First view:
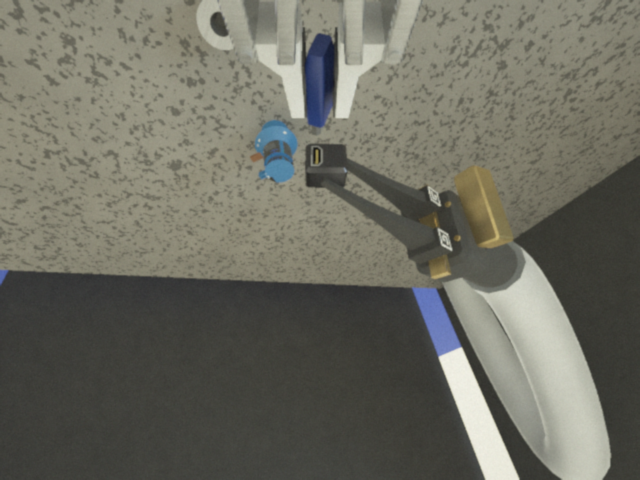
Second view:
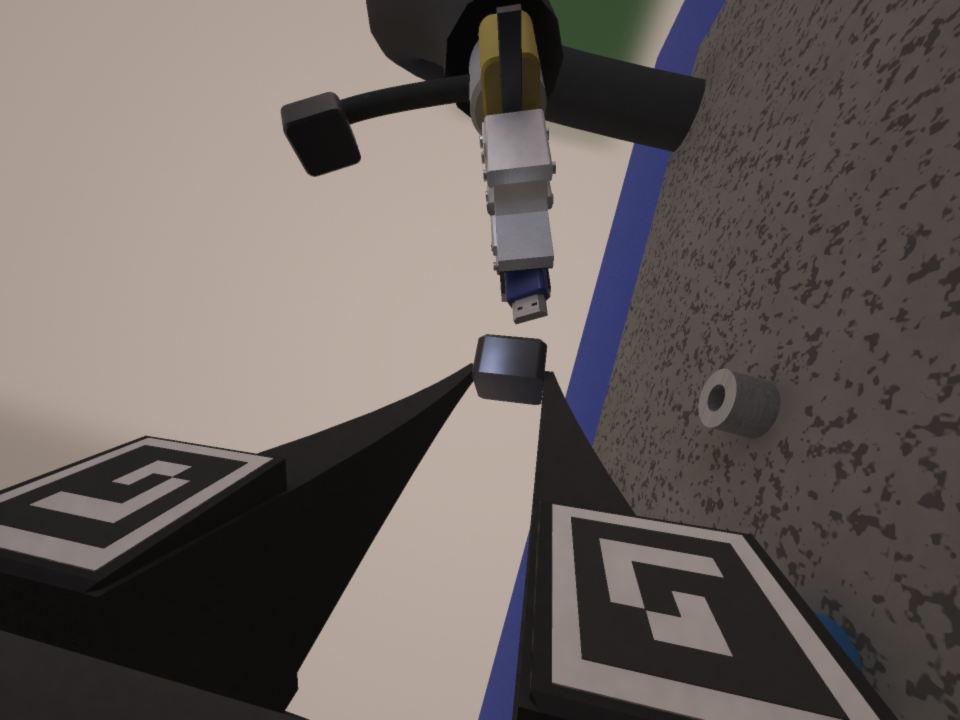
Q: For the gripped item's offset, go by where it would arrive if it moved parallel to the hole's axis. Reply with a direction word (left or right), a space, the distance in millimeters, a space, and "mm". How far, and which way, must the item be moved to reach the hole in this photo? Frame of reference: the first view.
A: left 2 mm
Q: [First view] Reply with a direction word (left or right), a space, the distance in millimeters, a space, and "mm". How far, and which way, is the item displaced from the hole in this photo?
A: right 2 mm
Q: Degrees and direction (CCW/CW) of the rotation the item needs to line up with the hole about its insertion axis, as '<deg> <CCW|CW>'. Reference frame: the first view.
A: 20 CCW
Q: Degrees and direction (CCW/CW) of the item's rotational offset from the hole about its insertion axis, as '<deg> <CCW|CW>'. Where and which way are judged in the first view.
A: 20 CW
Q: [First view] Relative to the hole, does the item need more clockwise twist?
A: No.
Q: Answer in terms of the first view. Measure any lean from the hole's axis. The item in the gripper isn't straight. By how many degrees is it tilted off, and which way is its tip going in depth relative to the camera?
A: 11°, tip away from the camera
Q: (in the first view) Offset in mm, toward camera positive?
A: -5 mm
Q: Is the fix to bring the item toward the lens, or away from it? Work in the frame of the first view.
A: Toward the lens, 5 mm.
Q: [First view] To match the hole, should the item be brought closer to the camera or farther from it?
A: Closer
